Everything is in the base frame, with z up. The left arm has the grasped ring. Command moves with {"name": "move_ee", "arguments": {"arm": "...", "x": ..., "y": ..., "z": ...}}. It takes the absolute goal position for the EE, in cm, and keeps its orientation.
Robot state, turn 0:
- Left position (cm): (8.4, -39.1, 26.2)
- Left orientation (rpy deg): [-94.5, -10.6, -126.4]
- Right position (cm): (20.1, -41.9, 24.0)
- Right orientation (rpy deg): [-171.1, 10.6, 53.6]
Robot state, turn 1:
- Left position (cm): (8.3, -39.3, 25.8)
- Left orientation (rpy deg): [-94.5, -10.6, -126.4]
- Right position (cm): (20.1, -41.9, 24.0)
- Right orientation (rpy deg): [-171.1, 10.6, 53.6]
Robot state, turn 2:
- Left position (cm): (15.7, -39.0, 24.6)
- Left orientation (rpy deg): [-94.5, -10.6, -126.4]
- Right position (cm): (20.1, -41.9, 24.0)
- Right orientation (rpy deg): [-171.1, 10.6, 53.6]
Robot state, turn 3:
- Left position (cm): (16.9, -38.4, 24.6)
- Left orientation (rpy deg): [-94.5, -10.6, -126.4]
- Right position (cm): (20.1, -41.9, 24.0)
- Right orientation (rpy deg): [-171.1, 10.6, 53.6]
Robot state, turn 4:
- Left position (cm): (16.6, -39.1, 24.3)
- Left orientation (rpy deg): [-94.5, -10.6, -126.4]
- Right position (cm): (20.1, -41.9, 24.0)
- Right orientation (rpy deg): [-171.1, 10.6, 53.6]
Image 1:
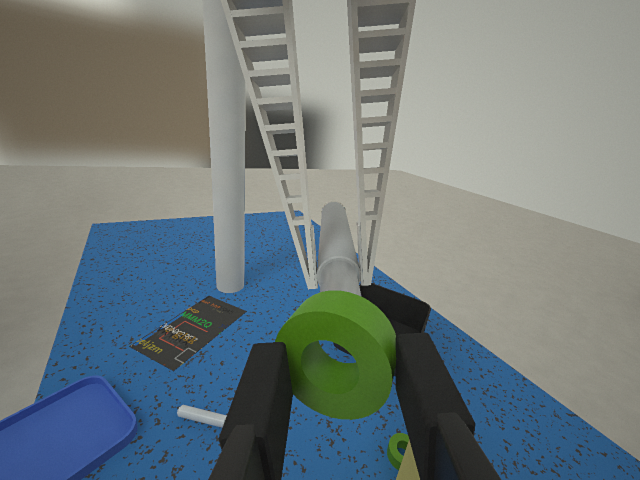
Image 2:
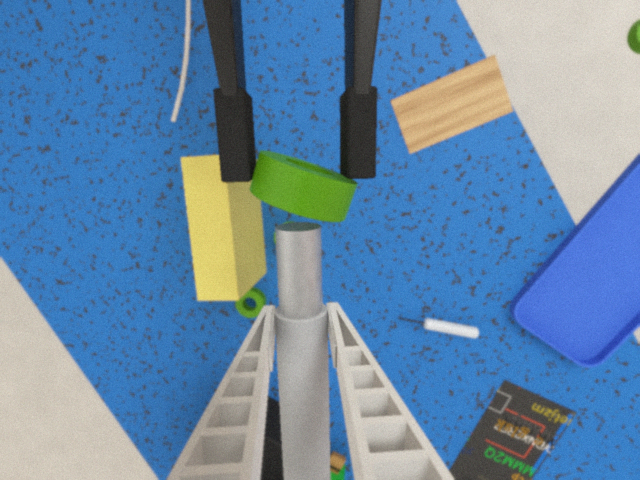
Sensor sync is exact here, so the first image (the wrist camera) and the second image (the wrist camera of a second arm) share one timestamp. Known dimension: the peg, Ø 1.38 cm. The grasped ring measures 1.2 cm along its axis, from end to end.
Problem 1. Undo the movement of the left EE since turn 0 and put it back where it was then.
{"name": "move_ee", "arguments": {"arm": "left", "x": 8.4, "y": -39.1, "z": 26.2}}
